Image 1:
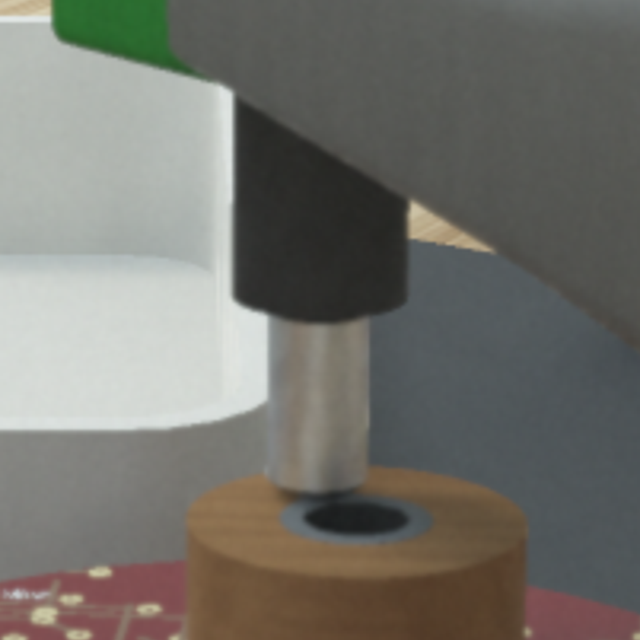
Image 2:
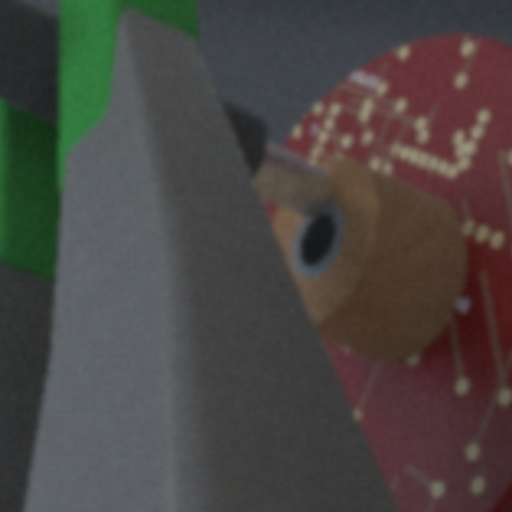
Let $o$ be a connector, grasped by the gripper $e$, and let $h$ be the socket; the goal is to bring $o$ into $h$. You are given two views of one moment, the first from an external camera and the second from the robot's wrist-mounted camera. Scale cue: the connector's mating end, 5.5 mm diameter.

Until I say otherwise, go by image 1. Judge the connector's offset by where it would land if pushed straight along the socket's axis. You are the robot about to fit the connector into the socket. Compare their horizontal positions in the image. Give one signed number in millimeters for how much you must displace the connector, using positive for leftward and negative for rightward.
-2.1 mm
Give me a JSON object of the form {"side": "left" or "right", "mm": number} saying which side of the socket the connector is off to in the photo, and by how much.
{"side": "left", "mm": 2.1}
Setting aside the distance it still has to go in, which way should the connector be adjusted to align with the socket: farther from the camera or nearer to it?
Nearer
